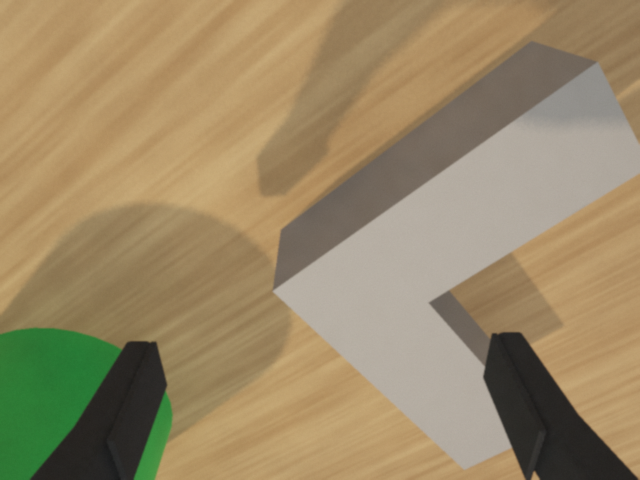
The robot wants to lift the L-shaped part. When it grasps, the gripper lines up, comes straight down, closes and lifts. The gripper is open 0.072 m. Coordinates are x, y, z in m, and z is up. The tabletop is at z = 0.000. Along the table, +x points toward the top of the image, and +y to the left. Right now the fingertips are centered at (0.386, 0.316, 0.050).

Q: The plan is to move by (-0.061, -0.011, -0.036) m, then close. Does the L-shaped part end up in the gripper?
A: No.
